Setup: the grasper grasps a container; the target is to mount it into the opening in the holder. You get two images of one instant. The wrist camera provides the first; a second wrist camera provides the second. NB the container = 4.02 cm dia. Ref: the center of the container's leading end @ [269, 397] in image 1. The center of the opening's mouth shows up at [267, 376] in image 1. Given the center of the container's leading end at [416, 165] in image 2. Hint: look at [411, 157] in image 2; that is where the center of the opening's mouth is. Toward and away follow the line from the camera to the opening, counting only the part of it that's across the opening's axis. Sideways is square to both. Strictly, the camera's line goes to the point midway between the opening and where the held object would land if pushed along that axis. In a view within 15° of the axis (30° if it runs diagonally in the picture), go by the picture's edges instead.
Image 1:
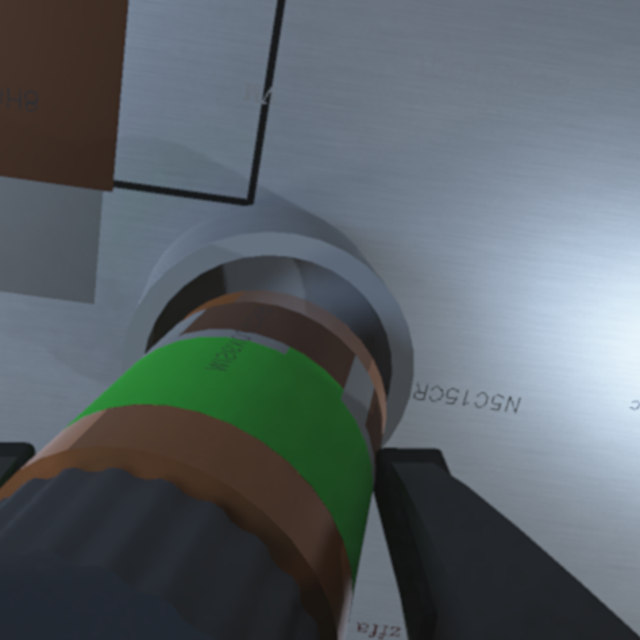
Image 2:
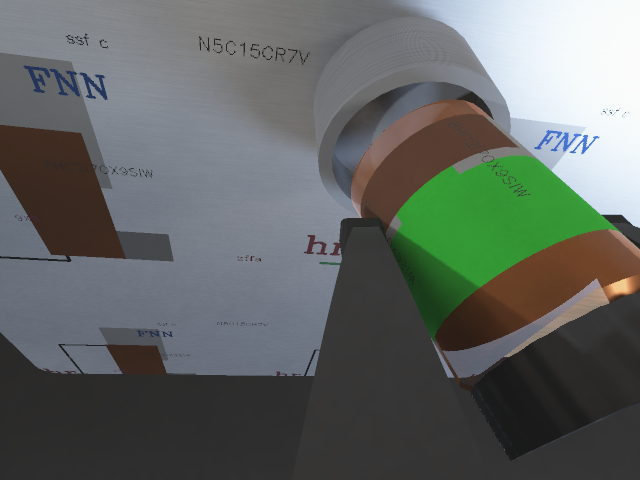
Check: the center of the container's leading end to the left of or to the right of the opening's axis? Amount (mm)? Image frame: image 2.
0.6 mm right
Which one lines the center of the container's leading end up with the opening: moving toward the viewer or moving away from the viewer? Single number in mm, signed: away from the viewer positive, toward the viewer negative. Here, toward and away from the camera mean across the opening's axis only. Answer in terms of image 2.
1.5
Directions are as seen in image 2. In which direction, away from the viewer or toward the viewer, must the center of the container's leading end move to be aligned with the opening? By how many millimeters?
1.5 mm away
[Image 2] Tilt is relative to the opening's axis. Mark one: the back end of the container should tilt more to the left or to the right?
left
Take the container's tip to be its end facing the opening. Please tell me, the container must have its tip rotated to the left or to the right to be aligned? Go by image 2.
To the right.
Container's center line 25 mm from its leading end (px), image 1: [226, 473]
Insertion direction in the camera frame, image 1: [0.01, -0.34, 0.94]
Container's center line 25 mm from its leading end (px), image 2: [469, 231]
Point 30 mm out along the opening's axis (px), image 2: [438, 239]
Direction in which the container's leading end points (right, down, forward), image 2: [-0.33, -0.73, 0.59]
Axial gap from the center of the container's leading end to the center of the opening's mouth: 5.4 mm
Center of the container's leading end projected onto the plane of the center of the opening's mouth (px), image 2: [412, 152]
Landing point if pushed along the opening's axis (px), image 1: [267, 384]
